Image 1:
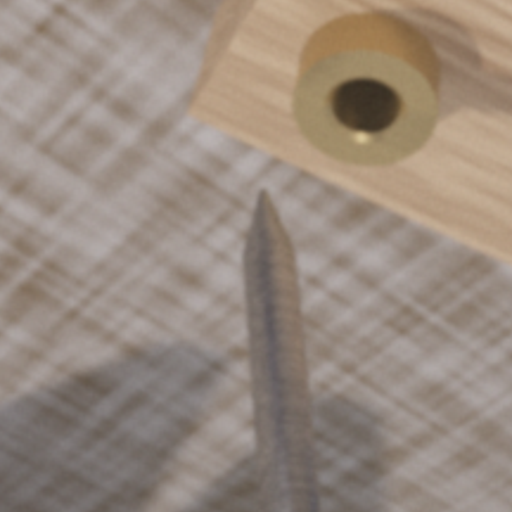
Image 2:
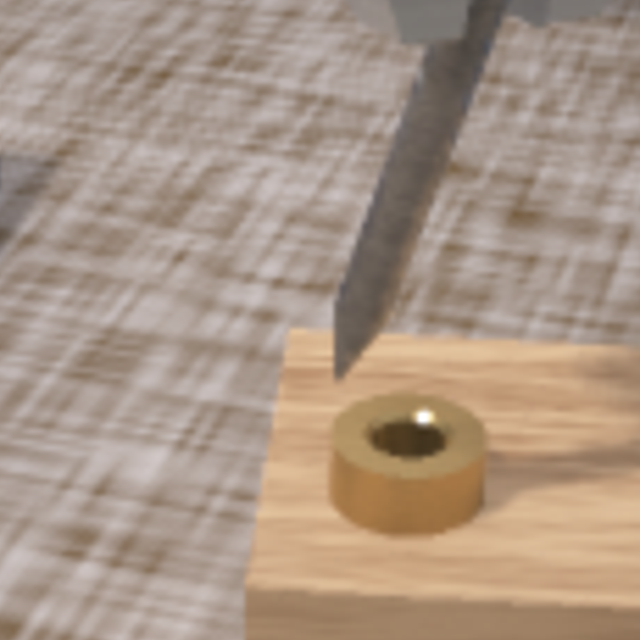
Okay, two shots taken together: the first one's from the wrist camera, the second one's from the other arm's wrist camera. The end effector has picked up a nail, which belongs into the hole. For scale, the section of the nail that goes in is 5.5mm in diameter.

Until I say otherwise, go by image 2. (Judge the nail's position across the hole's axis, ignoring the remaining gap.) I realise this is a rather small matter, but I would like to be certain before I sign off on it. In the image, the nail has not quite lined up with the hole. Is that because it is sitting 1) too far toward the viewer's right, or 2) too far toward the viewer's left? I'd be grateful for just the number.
2
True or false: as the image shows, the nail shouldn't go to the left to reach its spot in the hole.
True
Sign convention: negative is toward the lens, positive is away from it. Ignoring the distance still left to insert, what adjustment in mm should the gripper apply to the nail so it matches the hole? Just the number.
7.4
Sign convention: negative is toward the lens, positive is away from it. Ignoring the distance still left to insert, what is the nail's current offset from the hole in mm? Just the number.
-7.4
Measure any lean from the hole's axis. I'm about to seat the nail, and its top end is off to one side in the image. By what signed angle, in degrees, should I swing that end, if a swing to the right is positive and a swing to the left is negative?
-15°
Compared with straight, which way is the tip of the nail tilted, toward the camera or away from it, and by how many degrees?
Away from the camera, 6°
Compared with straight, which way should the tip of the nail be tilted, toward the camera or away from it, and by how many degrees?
Toward the camera, 6°
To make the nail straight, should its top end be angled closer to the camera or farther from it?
It should be angled farther from the camera.
